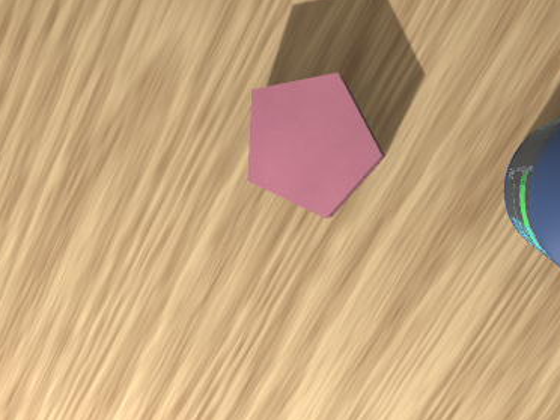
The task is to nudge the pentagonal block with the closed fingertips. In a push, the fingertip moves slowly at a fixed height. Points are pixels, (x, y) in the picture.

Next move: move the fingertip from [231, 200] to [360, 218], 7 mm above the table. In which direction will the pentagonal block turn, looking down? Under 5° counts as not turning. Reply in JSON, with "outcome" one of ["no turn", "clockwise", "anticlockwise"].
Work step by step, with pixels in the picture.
In the picture, it goes mostly right.
The center of mass is at [313, 145].
The push's line passes below the center of mass.
Pushing right, below the center of mass, turns it counterclockwise.
Answer: {"outcome": "anticlockwise"}
